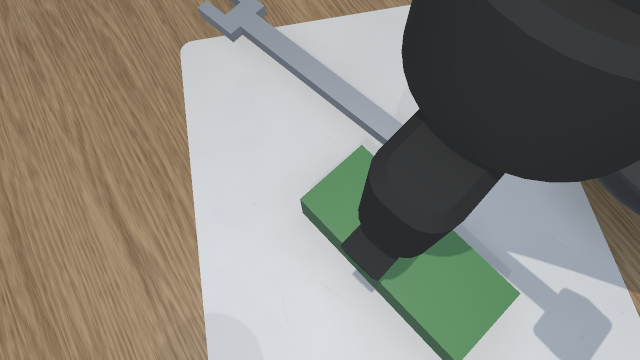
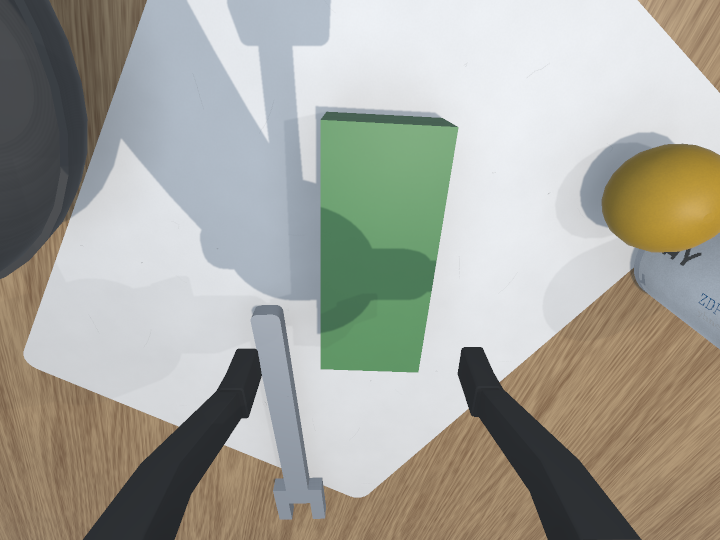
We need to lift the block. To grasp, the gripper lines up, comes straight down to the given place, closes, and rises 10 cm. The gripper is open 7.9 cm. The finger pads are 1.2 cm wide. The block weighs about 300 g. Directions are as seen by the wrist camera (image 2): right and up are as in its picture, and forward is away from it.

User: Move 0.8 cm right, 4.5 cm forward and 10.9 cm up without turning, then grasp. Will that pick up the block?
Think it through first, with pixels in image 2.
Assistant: Open fingertips: (299, 129) and (452, 129)
Their height above the table: 1.0 cm
Way in: clear.
The fingers overlap it by 2.7 cm from their tips.
Width at the pads: 6.1 cm
Once gripped, the pads press on it head-on.
Weight: about 300 g
Center of mass: (376, 253), 6.9 cm horizontally from the middle of where it's gripped
The pads can hold that.
Answer: Yes.

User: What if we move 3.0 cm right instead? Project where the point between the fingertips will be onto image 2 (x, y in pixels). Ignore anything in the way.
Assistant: (435, 361)

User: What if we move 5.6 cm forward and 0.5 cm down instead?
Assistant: (359, 345)
